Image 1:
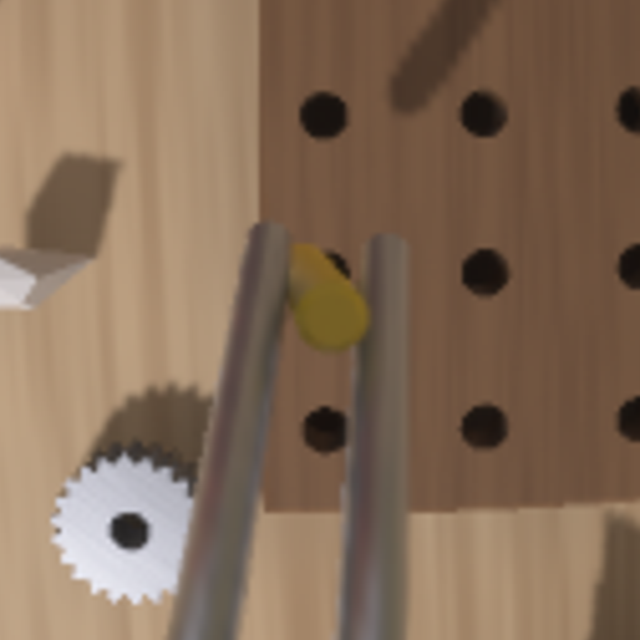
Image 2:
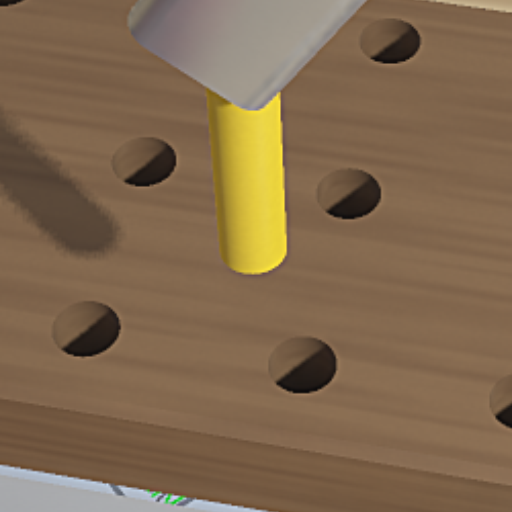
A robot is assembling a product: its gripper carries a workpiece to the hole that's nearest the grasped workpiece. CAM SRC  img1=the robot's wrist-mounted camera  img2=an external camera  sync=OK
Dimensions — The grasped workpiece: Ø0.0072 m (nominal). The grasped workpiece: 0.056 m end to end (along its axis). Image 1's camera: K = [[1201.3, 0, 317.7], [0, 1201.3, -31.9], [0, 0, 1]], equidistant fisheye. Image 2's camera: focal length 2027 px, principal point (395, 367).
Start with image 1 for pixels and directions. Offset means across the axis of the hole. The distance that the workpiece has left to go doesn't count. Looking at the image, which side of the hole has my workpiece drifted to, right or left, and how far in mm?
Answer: Left, 3.1 mm

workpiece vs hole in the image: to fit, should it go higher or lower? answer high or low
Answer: low

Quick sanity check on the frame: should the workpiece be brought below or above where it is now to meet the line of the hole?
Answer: Below

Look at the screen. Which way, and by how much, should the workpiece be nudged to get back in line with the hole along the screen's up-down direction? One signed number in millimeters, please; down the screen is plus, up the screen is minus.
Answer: +3.8 mm

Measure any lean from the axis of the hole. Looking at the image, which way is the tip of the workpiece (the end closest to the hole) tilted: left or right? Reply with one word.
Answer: left
